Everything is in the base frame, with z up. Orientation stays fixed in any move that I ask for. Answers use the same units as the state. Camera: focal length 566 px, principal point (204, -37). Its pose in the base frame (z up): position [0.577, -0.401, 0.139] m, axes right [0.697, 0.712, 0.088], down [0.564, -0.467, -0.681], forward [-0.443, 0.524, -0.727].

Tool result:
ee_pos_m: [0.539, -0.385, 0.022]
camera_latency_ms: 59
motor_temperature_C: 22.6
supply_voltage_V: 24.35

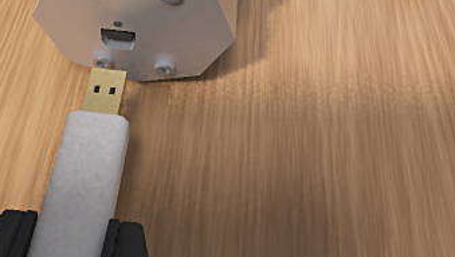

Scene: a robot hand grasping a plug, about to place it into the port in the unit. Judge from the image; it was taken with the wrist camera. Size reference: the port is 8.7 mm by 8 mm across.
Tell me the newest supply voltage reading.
24.35 V
